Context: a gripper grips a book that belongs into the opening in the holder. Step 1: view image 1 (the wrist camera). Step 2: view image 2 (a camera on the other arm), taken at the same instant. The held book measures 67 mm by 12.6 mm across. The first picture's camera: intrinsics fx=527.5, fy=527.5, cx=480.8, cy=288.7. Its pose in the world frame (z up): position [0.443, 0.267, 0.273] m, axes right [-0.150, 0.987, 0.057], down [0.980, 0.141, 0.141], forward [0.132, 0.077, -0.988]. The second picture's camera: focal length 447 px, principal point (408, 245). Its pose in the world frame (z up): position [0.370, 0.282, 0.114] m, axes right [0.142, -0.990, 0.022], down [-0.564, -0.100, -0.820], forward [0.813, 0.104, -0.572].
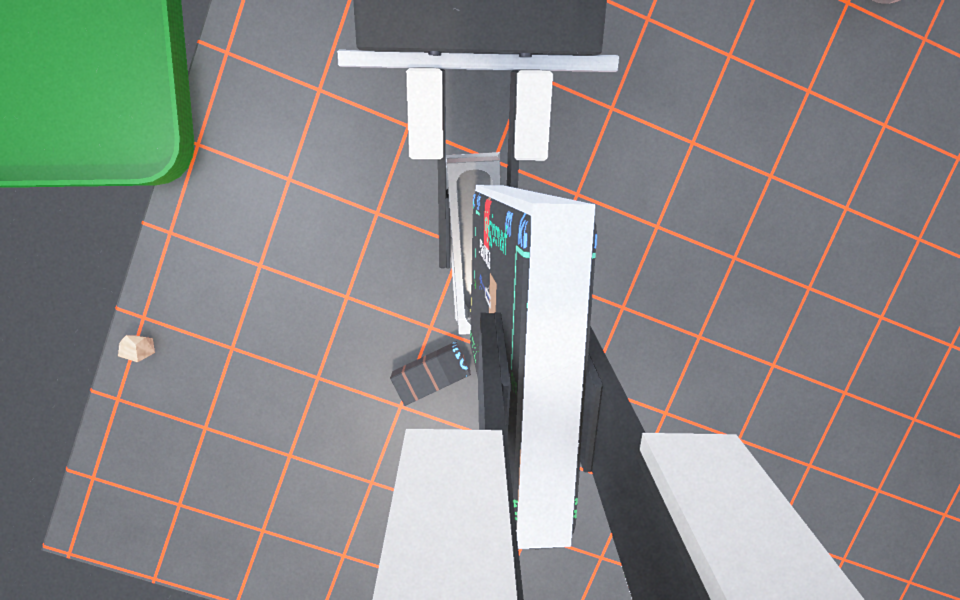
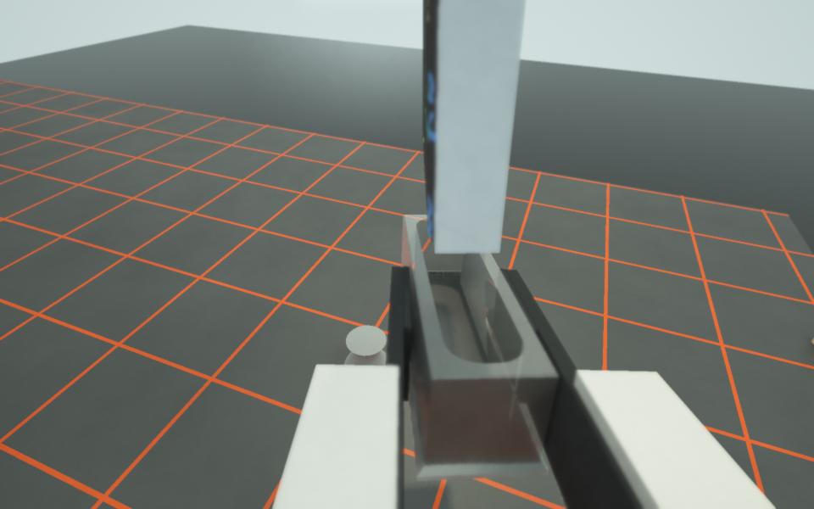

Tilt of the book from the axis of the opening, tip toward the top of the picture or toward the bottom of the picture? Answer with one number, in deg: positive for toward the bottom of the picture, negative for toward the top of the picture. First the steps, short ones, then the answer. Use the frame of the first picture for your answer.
Tip at (487, 272)
50 mm back along its center line: (504, 303)
If it were straight, that would be at (495, 319)
The difference has a component of 15.2 px toward the top of the picture
At about 3.11 px/mm, that's 15.2 / 3.11 = 4.9 mm
Its rear end leans asin(4.9 / 50) = 6° that way, so its tip points toward the bottom of the picture
=> 6
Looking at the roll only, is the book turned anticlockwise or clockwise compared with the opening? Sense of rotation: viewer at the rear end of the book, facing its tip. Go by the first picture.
Clockwise
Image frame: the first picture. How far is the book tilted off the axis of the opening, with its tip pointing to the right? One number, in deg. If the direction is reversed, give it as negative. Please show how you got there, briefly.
Tip at (487, 272)
50 mm back along its center line: (504, 303)
If it were straight, that would be at (495, 319)
The difference has a component of 9.2 px to the right
At about 3.32 px/mm, that's 9.2 / 3.32 = 2.8 mm
Its rear end leans asin(2.8 / 50) = 3° that way, so its tip points to the left
=> -3
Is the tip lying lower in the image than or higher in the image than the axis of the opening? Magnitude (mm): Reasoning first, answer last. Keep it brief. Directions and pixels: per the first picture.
Tip at (487, 272), opening at (478, 252)
Gap along the axis ≈ 22.8 mm
Pushed straight in, it lands at (484, 257)
Its miss has a component of 5.7 px toward the bottom of the picture
Scale that way ≈ 2.25 px/mm
Offset = 5.7 / 2.25 = 2.5 mm
=> Lower, 2.5 mm
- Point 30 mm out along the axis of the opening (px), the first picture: (480, 271)
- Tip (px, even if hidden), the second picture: (452, 176)
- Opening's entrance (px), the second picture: (457, 270)
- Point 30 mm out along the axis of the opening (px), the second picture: (469, 148)
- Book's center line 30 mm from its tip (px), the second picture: (457, 32)
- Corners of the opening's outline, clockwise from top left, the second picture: (414, 218), (462, 218), (533, 362), (448, 363)
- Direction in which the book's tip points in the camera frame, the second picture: [0.01, 0.86, 0.51]
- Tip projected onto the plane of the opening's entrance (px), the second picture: (444, 265)
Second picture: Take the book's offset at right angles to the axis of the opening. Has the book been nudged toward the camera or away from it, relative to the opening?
Away from it
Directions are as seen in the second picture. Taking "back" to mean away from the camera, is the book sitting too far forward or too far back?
too far back
